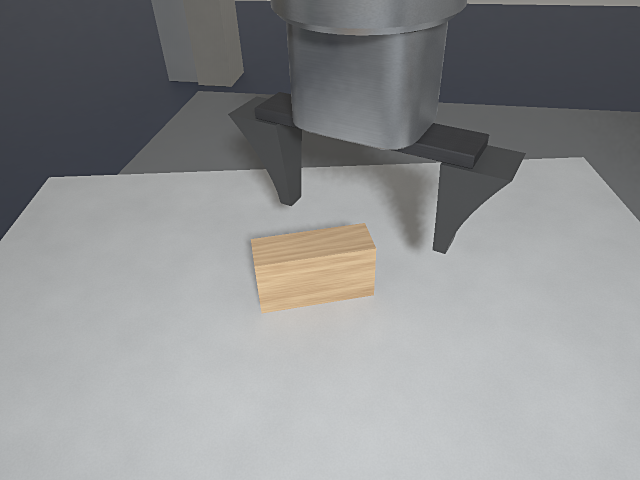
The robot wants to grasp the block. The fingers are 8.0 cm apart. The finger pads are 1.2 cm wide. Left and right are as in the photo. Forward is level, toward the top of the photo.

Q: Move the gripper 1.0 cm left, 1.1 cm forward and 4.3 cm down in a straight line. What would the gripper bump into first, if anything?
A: The table
